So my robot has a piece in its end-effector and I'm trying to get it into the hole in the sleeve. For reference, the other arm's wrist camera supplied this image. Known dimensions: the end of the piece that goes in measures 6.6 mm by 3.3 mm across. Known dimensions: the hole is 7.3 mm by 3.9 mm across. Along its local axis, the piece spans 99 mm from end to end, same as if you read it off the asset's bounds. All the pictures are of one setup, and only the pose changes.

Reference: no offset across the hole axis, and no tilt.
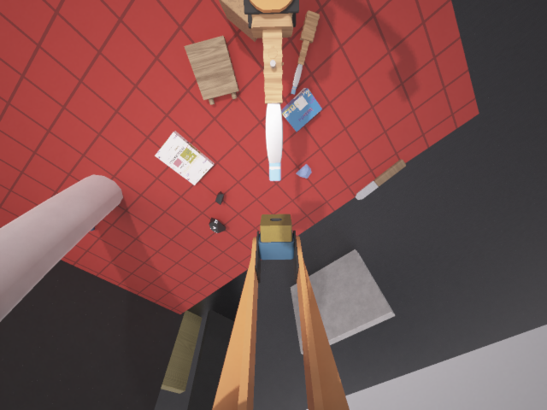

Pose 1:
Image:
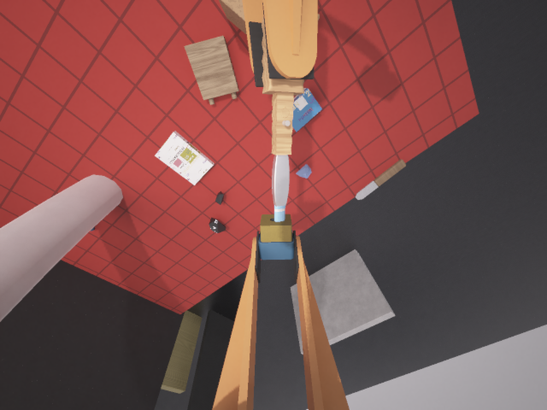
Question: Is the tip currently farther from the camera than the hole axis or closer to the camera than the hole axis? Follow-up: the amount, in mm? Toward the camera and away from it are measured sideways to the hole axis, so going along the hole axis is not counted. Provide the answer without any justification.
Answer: 3.0 mm closer
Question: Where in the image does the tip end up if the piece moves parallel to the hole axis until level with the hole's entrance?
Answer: [279, 221]

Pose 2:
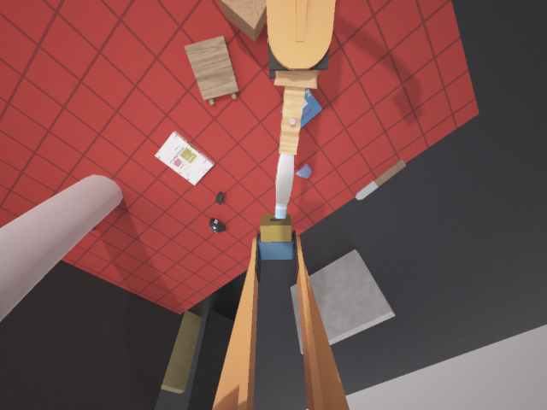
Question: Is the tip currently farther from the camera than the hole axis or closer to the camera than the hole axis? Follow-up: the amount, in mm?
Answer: 3.4 mm closer
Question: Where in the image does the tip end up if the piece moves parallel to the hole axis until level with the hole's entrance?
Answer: [280, 222]

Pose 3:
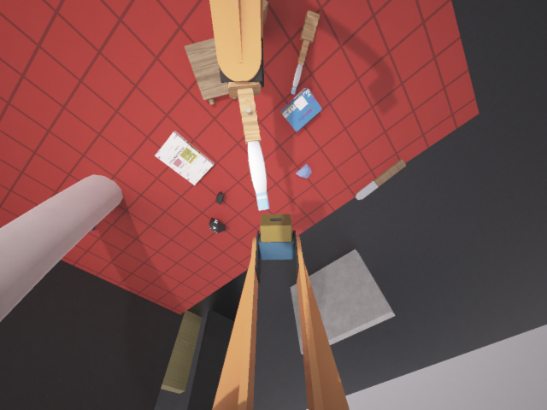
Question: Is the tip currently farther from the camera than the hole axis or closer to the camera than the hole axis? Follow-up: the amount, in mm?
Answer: 3.1 mm closer
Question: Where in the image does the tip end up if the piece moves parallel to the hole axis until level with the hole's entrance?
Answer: [264, 222]
